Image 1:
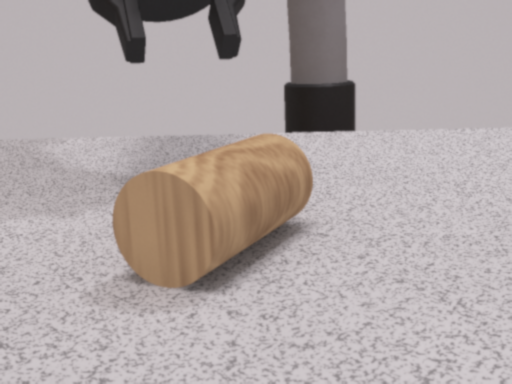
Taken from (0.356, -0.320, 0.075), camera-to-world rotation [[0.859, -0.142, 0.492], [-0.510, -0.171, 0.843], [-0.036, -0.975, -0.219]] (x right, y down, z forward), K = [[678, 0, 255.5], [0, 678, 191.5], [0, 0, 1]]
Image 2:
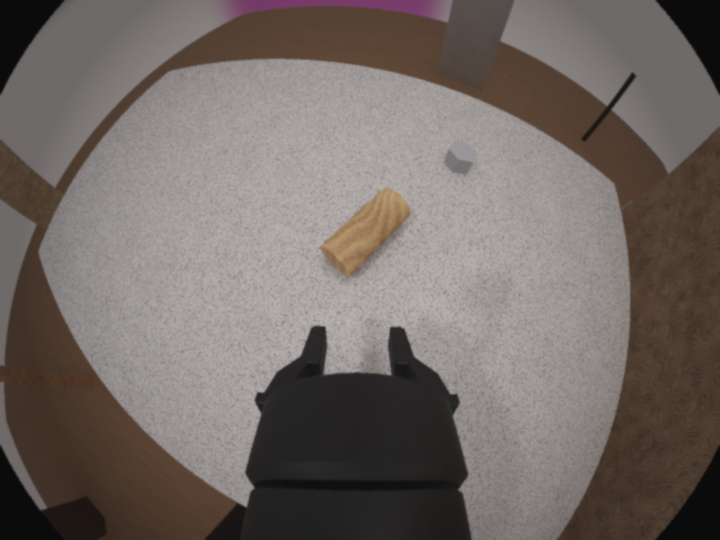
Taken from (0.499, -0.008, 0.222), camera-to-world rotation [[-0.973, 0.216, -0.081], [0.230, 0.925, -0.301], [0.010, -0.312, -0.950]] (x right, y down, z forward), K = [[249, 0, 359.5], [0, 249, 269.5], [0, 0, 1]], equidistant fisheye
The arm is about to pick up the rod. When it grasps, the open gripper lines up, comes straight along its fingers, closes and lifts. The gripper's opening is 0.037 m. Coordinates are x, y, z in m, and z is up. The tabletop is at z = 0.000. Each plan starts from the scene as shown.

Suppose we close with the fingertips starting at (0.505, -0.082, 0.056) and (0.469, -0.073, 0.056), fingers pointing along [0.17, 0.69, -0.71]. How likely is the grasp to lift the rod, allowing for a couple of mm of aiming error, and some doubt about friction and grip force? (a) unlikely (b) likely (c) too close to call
a

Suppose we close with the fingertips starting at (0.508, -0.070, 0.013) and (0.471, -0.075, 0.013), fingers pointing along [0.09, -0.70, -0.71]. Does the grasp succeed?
No
